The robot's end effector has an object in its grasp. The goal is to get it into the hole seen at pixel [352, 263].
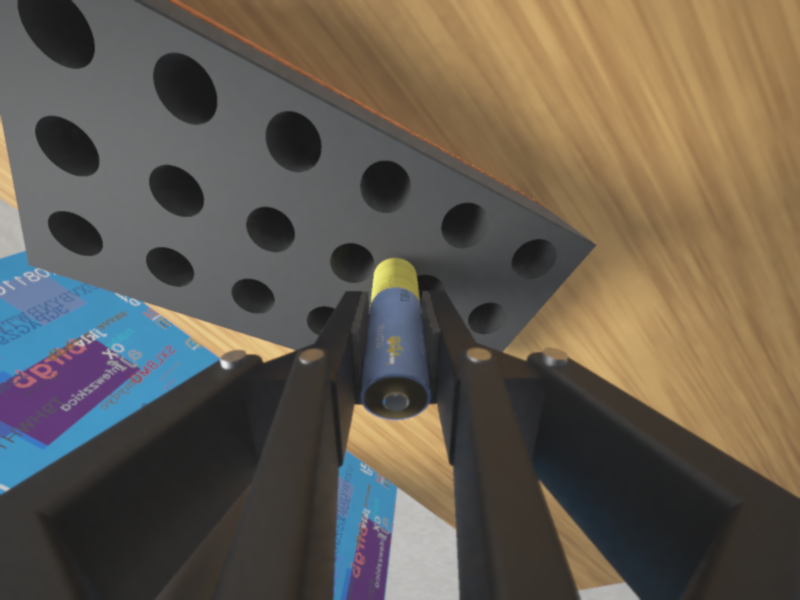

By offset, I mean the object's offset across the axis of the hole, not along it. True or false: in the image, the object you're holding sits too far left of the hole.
False

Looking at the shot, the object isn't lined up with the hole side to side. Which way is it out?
Right

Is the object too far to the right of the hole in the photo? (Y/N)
Y

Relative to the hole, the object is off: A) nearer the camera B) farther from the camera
B

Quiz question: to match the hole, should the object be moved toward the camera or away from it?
Toward it
